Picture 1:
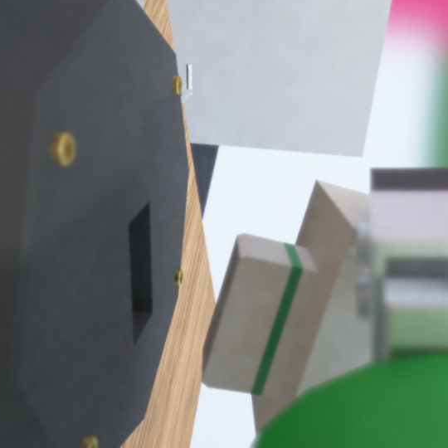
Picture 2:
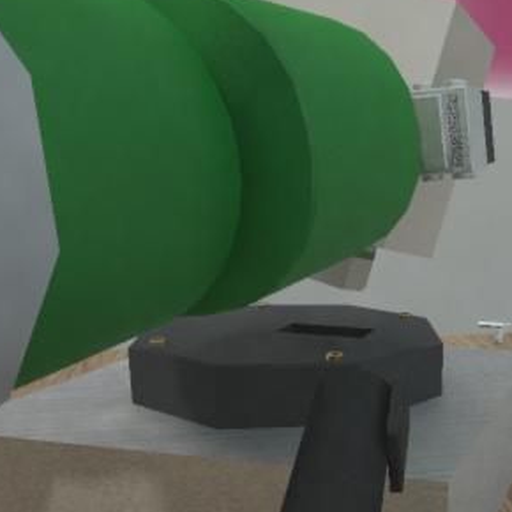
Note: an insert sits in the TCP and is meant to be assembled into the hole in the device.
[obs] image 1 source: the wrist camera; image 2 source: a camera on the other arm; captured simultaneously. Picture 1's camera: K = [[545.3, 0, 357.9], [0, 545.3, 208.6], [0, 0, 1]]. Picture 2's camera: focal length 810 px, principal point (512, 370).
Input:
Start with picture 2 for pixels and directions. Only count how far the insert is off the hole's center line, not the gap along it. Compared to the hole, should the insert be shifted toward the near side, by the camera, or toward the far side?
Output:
Toward the far side, 10.8 mm.

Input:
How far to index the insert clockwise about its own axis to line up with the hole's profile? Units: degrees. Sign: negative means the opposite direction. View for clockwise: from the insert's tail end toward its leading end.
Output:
-6

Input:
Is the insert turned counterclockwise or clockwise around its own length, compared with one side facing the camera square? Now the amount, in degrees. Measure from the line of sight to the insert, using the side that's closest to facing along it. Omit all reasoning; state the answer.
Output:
Clockwise, 28°

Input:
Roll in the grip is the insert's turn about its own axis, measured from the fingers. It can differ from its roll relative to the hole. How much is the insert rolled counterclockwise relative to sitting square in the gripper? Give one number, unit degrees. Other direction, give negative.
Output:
-4

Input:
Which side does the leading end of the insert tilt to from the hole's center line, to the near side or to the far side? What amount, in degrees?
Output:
Near side, 3°
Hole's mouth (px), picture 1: (141, 272)
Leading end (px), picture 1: (219, 306)
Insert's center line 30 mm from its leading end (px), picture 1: (348, 331)
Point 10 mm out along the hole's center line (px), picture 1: (186, 275)
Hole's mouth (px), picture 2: (325, 330)
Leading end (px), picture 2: (312, 276)
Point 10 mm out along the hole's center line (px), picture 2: (325, 300)
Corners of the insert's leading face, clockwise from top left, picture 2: (261, 261), (285, 264), (361, 291), (341, 289)
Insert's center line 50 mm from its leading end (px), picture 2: (356, 120)
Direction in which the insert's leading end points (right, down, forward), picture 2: [-0.30, 0.94, 0.13]
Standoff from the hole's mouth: 19.6 mm
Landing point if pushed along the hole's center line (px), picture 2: (314, 337)
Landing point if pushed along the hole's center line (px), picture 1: (125, 300)
